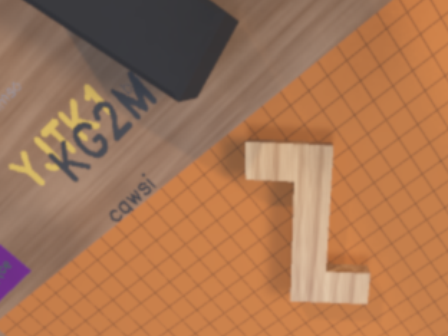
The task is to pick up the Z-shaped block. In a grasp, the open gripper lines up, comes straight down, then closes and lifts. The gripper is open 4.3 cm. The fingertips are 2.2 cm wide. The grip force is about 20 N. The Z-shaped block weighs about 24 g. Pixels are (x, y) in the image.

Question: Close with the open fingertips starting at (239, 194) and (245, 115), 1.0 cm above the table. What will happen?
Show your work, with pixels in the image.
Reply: Way in: clear.
The fingers overlap it by 0.3 cm from their tips.
Width at the pads: 2.0 cm
Once gripped, the pads press on it head-on.
Weight: about 24 g
Center of mass: (310, 225), 5.0 cm horizontally from the middle of where it's gripped
The pads can hold that.
Answer: It's held firmly, and lifts cleanly.
